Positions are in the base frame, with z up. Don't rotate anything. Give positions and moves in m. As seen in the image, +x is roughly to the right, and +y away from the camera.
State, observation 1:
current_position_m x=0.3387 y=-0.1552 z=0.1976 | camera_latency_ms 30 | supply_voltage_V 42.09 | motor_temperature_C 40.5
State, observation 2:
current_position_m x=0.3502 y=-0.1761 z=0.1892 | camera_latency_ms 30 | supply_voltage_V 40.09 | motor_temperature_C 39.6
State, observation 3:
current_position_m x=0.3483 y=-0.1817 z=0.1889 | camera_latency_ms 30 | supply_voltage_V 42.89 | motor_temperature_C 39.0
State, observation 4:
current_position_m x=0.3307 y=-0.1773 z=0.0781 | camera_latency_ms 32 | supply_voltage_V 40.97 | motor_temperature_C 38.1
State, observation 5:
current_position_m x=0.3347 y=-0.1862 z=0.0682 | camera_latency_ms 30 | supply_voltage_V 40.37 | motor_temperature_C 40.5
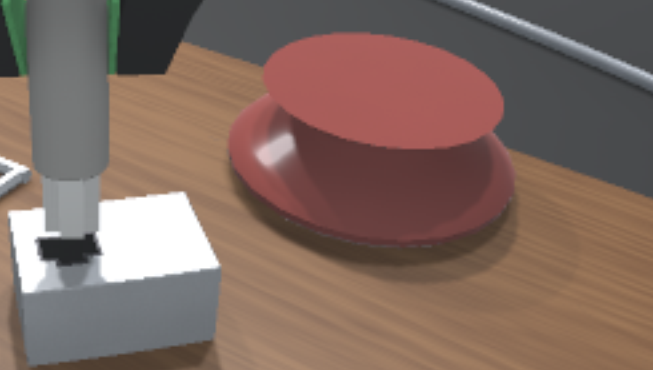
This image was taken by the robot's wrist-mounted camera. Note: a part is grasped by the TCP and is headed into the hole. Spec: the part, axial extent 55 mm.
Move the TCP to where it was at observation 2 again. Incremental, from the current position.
x=0.0155 y=0.0101 z=0.1210

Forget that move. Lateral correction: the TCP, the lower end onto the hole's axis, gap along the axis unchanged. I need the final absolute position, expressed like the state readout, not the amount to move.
x=0.3336 y=-0.1861 z=0.0682
